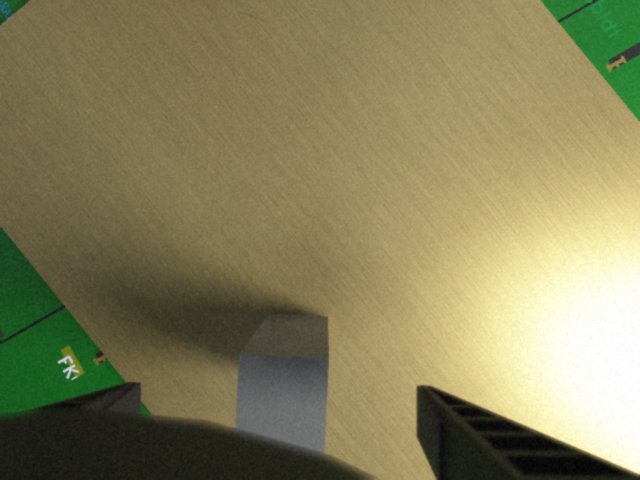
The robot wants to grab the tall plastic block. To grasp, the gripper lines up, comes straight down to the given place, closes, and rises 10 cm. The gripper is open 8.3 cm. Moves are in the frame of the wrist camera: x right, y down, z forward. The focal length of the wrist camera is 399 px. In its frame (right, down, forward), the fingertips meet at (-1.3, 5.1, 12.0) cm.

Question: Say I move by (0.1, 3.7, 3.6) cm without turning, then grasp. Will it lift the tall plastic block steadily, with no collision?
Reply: No.

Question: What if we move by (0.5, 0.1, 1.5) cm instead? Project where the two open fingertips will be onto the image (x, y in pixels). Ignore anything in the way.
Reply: (175, 392) and (420, 394)

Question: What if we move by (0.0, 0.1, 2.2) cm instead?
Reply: (168, 384) and (401, 386)
